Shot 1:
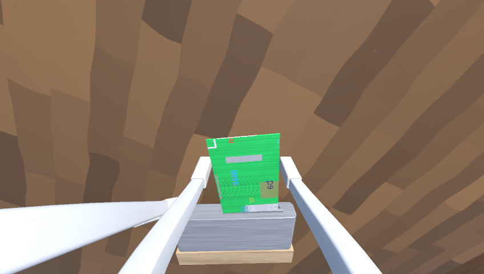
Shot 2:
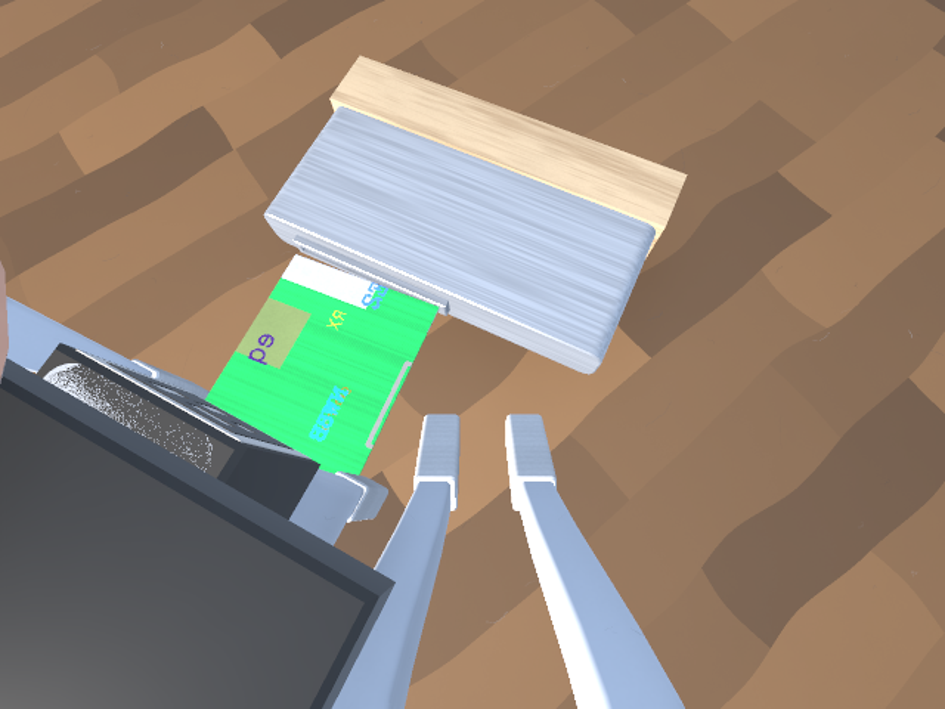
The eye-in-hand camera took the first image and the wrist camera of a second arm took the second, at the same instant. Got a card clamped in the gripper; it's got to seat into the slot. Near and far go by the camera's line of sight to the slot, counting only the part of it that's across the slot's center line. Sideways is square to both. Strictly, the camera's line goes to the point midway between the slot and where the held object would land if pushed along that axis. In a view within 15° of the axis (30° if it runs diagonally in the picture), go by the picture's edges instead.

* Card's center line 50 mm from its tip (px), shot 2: [293, 412]
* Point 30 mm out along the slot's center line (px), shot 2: [326, 350]
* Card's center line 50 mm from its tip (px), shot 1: [246, 173]
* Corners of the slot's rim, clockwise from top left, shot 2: [300, 246], [439, 307], [439, 311], [303, 251]
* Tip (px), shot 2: [366, 280]
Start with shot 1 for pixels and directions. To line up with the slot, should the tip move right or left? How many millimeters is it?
Right, 2.4 mm
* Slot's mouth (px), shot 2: [369, 278]
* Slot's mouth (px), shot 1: [252, 207]
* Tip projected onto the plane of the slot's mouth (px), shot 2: [371, 271]
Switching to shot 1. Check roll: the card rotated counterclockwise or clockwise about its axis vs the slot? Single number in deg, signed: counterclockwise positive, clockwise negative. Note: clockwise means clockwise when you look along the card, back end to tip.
0
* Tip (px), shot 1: [250, 211]
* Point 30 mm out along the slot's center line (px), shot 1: [252, 185]
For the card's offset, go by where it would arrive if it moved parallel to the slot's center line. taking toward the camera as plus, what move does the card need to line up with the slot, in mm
-7.7 mm
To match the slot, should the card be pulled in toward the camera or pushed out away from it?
Pushed out
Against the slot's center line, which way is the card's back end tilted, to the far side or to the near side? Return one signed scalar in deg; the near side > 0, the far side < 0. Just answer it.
4
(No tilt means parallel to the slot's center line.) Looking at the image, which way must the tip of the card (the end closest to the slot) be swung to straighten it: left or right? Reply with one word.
left
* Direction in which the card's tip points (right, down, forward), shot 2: [0.37, -0.86, 0.35]
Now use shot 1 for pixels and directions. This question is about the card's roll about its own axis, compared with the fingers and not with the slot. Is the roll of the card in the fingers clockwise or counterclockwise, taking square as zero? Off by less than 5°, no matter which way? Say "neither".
neither
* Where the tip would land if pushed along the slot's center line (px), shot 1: [250, 214]
